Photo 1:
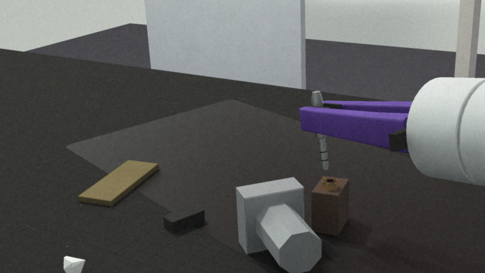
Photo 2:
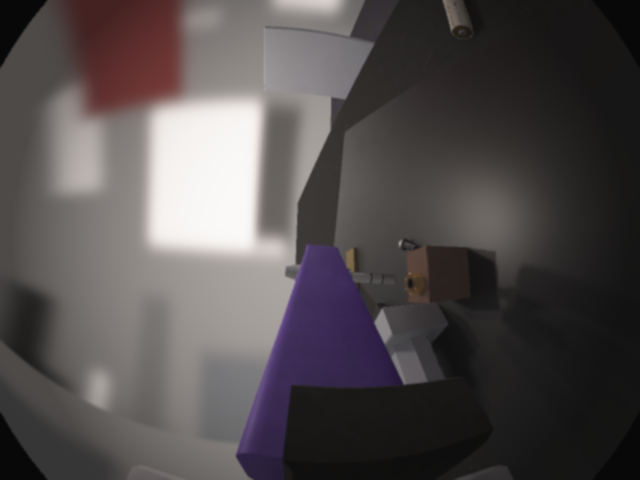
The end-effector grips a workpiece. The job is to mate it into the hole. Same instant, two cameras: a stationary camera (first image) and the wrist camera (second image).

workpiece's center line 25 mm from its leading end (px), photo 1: (322, 142)
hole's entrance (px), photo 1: (330, 180)
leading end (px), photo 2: (395, 279)
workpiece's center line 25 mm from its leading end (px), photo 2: (357, 277)
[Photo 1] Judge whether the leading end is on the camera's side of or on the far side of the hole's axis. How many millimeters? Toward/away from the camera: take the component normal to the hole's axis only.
4.4 mm to the far side
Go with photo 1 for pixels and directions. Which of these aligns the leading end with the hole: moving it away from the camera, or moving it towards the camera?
towards
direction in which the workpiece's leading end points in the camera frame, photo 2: [1.00, 0.09, 0.03]
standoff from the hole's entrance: 8.1 mm
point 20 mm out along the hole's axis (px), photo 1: (330, 159)
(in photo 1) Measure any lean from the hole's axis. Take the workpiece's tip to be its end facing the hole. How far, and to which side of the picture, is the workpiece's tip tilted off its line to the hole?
7° to the right
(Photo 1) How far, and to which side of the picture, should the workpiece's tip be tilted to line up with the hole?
7° to the left
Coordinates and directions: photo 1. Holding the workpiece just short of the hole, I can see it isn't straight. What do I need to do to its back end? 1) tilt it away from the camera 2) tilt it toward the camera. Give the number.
2
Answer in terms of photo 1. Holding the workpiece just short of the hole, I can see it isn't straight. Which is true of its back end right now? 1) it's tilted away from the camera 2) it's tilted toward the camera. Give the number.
1
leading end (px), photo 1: (325, 170)
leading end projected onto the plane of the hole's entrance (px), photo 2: (405, 279)
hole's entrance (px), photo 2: (410, 283)
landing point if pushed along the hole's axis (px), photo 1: (325, 178)
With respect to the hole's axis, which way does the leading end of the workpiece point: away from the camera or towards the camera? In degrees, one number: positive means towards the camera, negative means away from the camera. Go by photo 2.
+9
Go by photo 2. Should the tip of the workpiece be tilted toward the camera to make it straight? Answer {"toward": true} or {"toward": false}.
{"toward": false}
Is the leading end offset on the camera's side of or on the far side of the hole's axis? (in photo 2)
far side
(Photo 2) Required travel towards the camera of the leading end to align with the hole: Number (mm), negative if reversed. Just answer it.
+5.1
